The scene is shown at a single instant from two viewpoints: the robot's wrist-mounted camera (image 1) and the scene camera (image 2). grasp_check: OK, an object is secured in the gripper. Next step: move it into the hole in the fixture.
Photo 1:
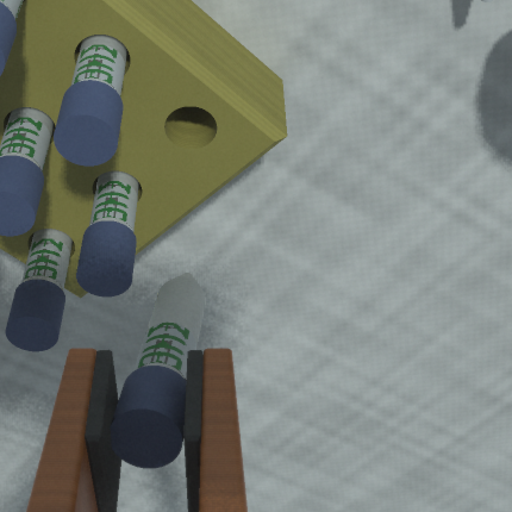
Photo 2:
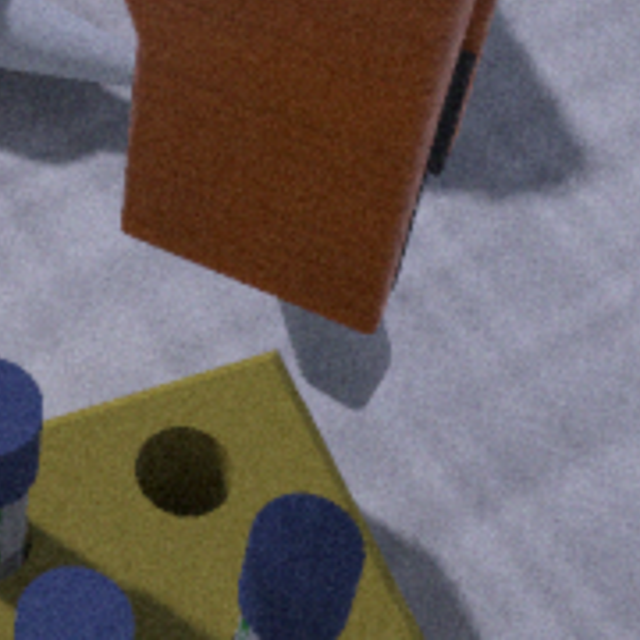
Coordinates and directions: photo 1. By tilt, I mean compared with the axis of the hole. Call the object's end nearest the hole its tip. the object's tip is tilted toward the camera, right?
no

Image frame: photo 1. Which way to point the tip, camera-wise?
Toward the camera.

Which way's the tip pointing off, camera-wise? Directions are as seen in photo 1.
Away from the camera.

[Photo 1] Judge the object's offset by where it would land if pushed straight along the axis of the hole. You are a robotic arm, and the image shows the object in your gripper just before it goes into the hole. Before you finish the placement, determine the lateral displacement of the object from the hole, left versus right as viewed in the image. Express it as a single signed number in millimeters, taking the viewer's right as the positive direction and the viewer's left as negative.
+0.8 mm

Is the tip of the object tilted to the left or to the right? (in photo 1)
The tip is tilted to the right.

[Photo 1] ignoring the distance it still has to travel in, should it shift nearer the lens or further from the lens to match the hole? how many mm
nearer the lens, 15.0 mm

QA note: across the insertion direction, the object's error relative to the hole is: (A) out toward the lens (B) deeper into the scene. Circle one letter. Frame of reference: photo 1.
B

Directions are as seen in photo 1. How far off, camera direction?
15.0 mm too far from the camera.
